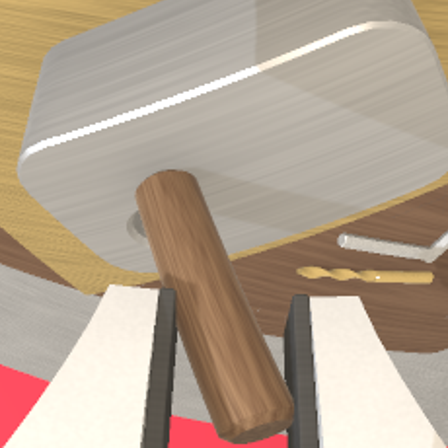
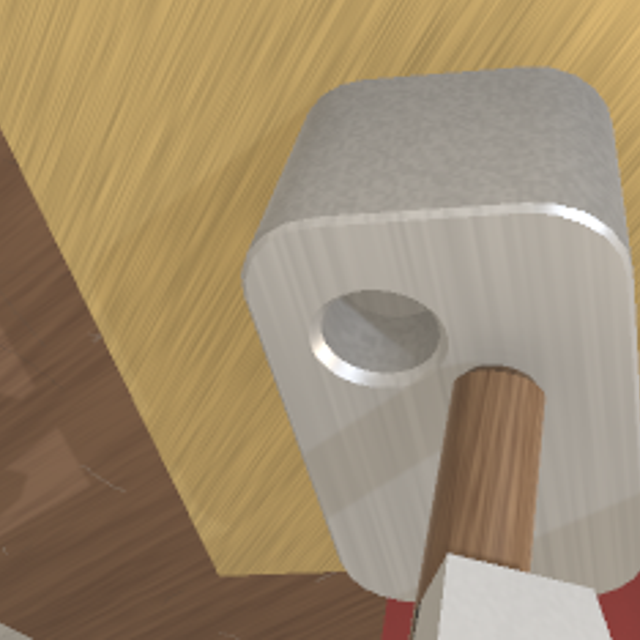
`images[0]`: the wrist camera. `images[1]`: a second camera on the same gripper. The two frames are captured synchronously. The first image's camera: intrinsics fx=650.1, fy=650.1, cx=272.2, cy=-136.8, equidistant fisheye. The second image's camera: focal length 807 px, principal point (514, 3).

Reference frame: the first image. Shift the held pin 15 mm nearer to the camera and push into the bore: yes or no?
No. That move goes the wrong way. Swing the held pin's rear end 15° to the left, pivoting on its tip. Move the held pin 15 mm further from the camera. Then push it straight in.
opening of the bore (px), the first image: (170, 228)
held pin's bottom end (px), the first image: (164, 185)
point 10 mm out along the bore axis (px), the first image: (171, 274)
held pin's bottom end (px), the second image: (500, 381)
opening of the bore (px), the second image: (378, 340)
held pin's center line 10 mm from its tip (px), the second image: (488, 475)
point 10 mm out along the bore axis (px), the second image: (362, 420)
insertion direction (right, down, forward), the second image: [0.02, -0.46, 0.89]
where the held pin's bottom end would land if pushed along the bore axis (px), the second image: (500, 372)
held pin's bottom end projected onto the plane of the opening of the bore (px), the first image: (164, 180)
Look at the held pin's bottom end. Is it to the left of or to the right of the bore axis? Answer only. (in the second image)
right
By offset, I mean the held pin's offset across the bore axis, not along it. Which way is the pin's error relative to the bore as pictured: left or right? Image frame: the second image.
Right
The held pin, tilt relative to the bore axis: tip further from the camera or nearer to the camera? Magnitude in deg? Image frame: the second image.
14° nearer
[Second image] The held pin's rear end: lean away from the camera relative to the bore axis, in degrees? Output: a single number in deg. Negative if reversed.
14
